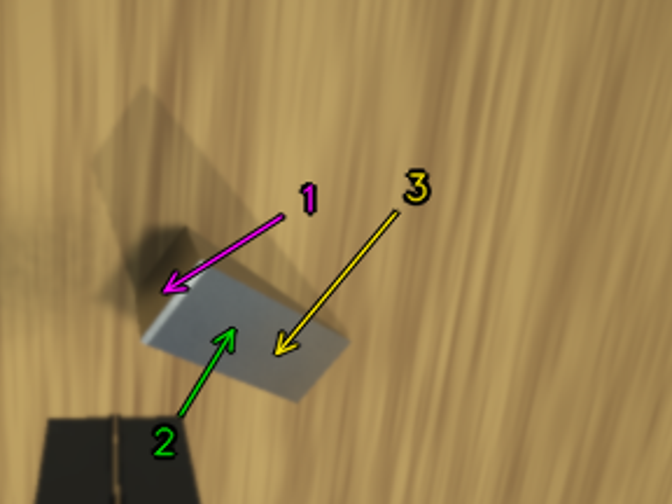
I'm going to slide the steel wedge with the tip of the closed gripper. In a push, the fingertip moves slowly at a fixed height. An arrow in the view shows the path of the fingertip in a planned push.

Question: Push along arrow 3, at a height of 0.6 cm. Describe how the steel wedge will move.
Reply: It slides, and turns clockwise by about 40° (seen from above).
